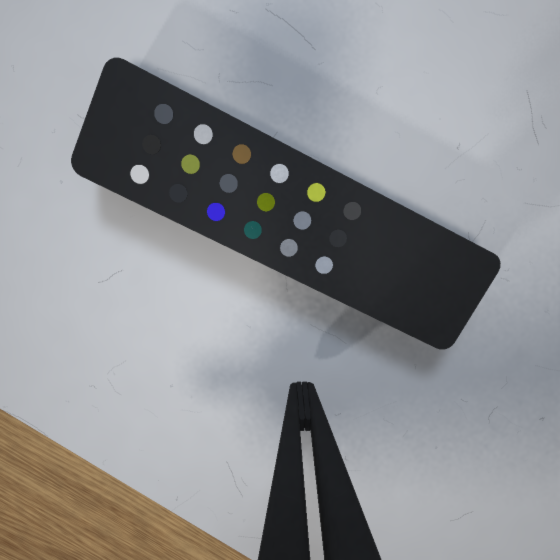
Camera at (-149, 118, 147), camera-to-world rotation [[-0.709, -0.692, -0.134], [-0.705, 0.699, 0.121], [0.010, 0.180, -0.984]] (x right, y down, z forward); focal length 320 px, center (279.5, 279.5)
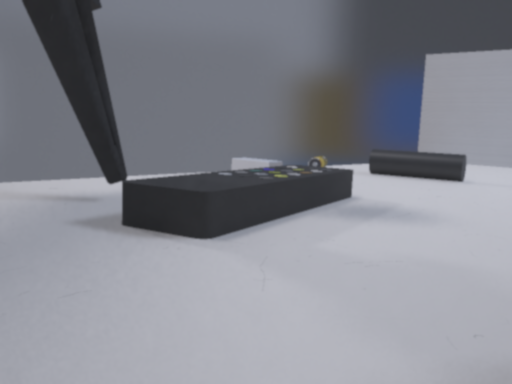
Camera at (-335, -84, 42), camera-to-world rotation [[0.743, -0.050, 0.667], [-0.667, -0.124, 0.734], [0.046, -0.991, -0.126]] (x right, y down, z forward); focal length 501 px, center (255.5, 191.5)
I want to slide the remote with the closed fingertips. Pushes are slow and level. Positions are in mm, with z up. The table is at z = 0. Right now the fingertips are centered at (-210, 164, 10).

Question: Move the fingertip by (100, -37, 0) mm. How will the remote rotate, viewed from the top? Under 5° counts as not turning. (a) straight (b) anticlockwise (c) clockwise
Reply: c
